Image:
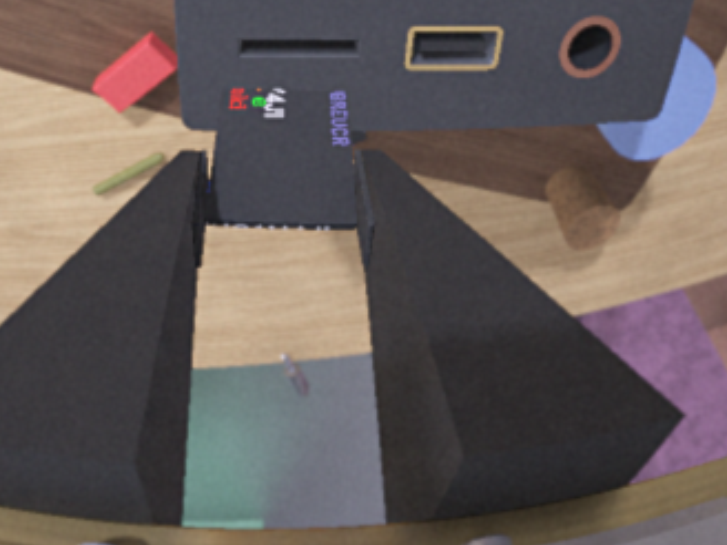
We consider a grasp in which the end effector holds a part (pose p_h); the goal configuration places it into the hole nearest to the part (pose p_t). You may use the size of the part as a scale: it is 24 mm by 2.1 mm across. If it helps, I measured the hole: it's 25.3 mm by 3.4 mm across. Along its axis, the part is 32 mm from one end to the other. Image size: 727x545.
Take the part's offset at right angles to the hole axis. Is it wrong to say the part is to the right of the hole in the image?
Yes
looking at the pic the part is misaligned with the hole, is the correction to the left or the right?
to the right
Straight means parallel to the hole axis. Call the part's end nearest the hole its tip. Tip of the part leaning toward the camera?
Yes
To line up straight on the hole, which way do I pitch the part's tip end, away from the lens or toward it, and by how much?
Away from the lens, 9.1°
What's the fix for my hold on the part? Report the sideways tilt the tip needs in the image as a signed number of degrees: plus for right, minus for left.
-3.4°
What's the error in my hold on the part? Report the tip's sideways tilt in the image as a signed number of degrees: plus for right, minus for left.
3.4°
